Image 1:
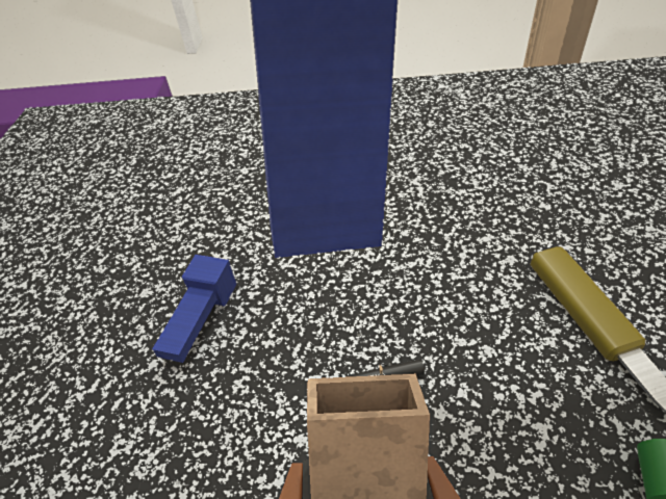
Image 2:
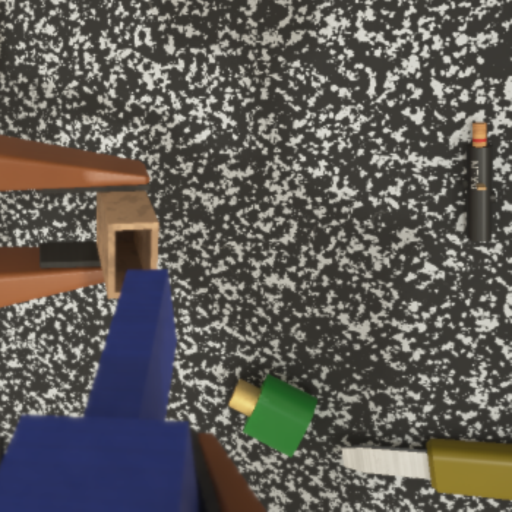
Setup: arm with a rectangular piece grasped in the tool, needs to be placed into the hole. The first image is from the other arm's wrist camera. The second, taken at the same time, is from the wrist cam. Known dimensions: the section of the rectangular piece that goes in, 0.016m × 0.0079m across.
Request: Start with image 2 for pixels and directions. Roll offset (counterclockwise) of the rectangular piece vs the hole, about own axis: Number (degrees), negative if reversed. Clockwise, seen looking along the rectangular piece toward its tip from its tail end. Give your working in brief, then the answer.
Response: Across its tip, its midline runs from (132, 305) to (172, 305)
Matched to the hole, that would run from (132, 303) to (172, 308)
So it's rolled about 8° counterclockwise
Answer: 8

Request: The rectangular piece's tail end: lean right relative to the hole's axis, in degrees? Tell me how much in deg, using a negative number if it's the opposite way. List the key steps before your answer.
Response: Tip at (152, 305)
30 mm back along its center line: (130, 408)
If it were straight, that would be at (184, 409)
The difference has a component of 52.3 px left
At about 6.42 px/mm, that's 52.3 / 6.42 = 8.1 mm
Its tail end leans asin(8.1 / 30) = 16° that way, so its tip points right
Answer: -16

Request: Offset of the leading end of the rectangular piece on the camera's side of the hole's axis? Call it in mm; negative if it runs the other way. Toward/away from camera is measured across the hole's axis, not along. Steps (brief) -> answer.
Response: Image 2: tip at (152, 305), hole at (132, 261)
Image 1: tip at (324, 237), hole at (364, 395)
Let g be the gap along the axis, d the offset away from image 2's camera, and s the offset to the right in image 2
s ≈ 1.2 mm
In image 2 it looks 9.2 mm out along the axis: 0.49 g + 0.87 d - 0.01 s = 9.2
In image 1 it looks 23.3 mm out along the axis: 0.81 g + 0.21 d + 0.54 s = 23.3
Solving: g = 29.5 mm, d = -6.0 mm
Answer: 6.0

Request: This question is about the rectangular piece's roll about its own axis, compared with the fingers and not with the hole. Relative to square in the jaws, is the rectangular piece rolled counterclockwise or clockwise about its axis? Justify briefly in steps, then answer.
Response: Across its tip, its midline runs from (132, 305) to (172, 305)
Square in the fingers, that would run from (132, 303) to (172, 308)
So it's rolled about 8° counterclockwise
Answer: Counterclockwise

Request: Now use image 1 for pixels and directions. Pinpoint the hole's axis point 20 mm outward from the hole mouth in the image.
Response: (363, 290)

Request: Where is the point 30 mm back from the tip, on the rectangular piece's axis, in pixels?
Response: (321, 26)

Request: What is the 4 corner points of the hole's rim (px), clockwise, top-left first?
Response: (316, 383), (408, 379), (417, 409), (316, 413)

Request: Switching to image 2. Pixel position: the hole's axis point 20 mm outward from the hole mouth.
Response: (146, 306)

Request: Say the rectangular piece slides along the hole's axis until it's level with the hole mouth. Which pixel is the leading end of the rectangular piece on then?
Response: (131, 238)

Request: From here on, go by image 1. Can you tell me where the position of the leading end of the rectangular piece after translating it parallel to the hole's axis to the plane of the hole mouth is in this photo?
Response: (330, 398)

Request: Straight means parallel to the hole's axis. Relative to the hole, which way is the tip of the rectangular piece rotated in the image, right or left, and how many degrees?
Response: Left, 2 degrees

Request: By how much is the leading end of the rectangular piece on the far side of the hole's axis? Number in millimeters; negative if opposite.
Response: -0.7

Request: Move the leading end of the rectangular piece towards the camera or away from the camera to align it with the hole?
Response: Away
